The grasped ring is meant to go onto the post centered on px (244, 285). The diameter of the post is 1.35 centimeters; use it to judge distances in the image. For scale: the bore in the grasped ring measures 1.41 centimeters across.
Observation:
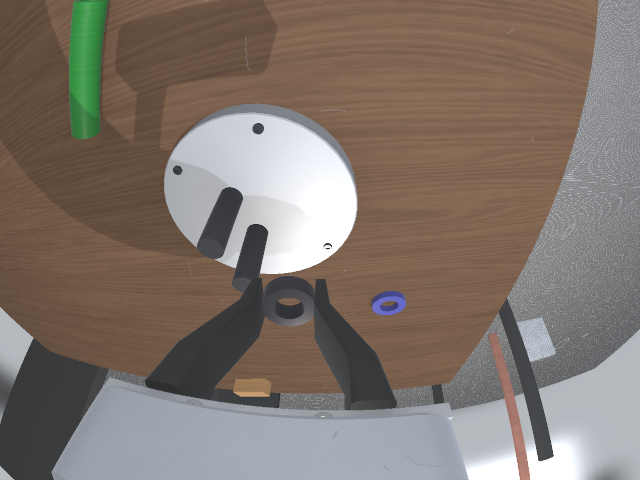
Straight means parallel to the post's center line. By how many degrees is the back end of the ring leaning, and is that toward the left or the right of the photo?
2.4°, toward the right.

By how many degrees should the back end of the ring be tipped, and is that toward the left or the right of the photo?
2.4°, toward the left.

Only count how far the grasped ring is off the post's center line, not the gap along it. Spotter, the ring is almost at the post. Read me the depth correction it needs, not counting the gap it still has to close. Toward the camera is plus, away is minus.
-11.3 mm

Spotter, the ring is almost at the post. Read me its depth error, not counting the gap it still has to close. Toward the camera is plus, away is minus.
+11.3 mm

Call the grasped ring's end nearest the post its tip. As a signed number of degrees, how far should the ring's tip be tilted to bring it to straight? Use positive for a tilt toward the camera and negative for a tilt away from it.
+11.7°

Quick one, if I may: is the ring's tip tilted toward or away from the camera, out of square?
Away

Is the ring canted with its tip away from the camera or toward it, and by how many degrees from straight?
Tip away from the camera, 11.7°

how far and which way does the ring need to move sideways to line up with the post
22.9 mm left
